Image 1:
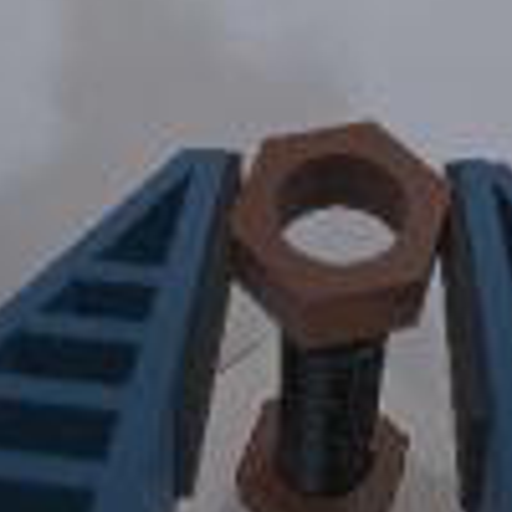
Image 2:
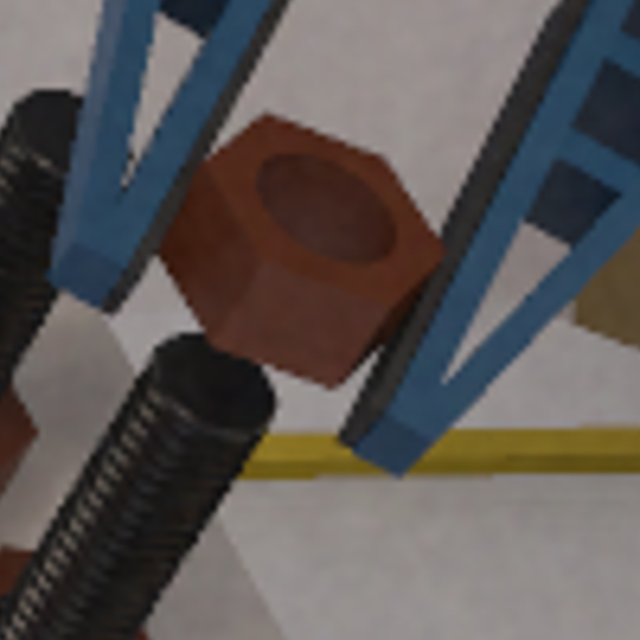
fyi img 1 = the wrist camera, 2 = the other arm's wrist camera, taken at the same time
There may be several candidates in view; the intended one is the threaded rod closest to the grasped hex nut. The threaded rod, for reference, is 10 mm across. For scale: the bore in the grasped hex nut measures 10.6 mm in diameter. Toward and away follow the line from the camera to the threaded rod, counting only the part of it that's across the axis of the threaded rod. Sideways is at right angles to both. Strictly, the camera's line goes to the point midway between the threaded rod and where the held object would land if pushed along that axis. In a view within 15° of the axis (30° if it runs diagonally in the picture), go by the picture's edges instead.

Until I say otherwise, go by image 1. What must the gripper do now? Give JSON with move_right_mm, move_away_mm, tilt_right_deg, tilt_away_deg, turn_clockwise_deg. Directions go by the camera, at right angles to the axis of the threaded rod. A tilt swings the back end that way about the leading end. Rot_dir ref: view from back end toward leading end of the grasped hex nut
{"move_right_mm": 0.1, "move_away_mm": 0.0, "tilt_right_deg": 1, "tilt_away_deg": 3, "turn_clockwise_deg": 0}

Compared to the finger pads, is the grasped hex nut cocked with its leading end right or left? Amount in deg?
0 degrees

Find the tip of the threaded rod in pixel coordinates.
(335, 314)

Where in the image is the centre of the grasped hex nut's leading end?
(338, 259)

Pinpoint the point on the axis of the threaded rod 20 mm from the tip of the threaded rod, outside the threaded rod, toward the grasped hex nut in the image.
(345, 185)

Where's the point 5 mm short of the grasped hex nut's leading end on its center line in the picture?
(339, 229)

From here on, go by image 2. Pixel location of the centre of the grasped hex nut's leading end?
(271, 294)

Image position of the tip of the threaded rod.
(216, 381)

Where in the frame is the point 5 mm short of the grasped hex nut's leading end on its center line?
(303, 243)

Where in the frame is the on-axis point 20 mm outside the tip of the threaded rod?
(336, 186)

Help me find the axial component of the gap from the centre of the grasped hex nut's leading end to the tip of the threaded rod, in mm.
9.2 mm

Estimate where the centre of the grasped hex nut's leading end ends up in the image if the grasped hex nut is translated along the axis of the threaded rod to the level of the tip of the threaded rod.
(217, 381)

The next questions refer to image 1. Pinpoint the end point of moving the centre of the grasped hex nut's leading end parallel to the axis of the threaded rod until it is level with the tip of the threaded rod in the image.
(334, 315)

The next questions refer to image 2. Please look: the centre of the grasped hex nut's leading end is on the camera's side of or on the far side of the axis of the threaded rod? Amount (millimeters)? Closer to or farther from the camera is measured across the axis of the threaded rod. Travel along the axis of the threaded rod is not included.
0.0 mm

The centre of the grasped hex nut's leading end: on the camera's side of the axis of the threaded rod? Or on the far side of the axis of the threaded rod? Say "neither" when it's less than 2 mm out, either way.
neither
